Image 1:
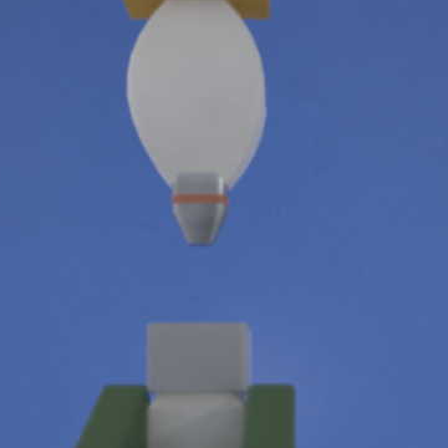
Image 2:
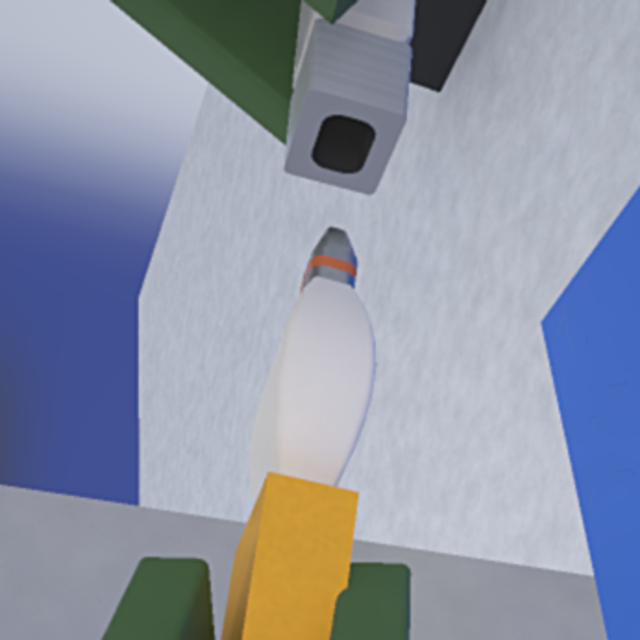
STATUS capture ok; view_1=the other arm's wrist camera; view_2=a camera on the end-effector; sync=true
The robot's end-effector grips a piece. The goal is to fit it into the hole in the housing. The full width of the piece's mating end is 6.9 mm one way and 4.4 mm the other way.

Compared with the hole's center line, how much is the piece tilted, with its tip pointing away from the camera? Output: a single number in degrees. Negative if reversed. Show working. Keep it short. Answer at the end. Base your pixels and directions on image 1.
Tip at [201, 244]
20 mm back along its center line: [198, 86]
If it were straight, that would be at [200, 89]
The difference has a component of 3.4 px towards the camera
At about 3.51 px/mm, that's 3.4 / 3.51 = 1.0 mm
Its tail end leans asin(1.0 / 20) = 3° that way, so its tip points away from the camera
So: +3

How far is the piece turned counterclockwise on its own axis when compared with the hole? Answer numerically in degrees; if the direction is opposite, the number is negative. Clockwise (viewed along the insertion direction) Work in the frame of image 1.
+1

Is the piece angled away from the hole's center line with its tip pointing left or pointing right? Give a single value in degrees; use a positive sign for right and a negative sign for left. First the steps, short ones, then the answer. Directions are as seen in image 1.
Tip at [201, 244]
20 mm back along its center line: [198, 86]
If it were straight, that would be at [200, 89]
The difference has a component of 1.9 px left
At about 7.89 px/mm, that's 1.9 / 7.89 = 0.2 mm
Its tail end leans asin(0.2 / 20) = 1° that way, so its tip points right
So: +1
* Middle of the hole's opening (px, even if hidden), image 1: [201, 328]
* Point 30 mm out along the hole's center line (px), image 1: [200, 95]
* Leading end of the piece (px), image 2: [334, 238]
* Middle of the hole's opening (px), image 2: [343, 145]
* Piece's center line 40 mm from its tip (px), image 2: [277, 628]
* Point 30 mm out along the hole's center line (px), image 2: [318, 417]
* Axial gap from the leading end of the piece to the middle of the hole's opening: 10.8 mm
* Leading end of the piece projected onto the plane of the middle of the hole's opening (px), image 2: [343, 145]
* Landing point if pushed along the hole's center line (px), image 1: [201, 328]
